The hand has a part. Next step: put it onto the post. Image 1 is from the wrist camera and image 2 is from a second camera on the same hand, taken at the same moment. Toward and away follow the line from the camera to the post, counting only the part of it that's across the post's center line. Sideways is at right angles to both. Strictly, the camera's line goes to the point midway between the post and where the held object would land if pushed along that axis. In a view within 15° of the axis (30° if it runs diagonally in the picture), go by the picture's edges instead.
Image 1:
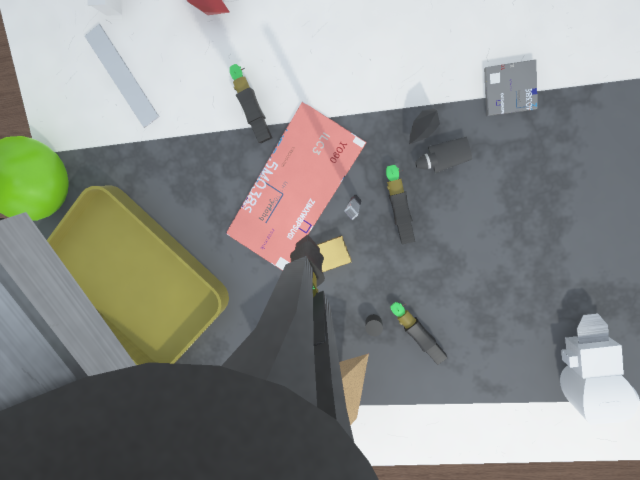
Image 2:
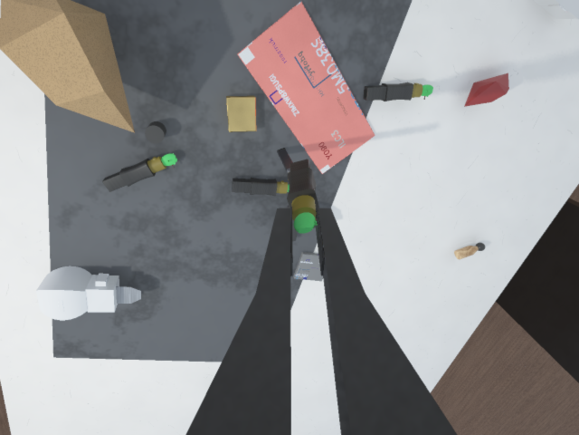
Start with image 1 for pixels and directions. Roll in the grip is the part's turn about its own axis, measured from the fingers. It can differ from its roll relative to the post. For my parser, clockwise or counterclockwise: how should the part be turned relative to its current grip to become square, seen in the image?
clockwise
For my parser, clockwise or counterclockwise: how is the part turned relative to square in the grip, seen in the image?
counterclockwise
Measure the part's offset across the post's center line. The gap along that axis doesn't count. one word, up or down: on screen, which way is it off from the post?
down
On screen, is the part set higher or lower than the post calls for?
lower
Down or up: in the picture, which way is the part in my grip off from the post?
down
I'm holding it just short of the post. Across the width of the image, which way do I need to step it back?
To the right.
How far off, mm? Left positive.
23.6 mm
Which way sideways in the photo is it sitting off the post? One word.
left
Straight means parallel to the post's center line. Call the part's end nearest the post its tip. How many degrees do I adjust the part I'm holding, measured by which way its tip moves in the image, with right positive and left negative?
7.1°
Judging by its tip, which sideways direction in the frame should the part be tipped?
Right
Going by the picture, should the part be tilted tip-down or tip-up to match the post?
tip-down
